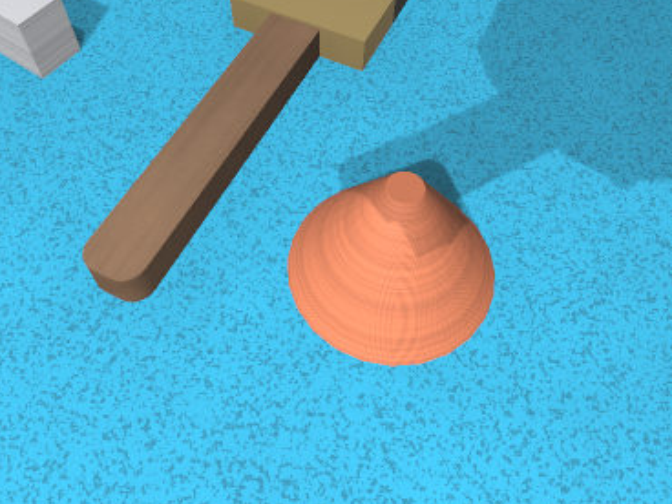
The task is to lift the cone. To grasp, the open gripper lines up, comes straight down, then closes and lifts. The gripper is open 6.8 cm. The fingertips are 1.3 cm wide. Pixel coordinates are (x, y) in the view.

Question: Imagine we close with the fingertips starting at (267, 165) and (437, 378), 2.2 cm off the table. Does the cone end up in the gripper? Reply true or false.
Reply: false
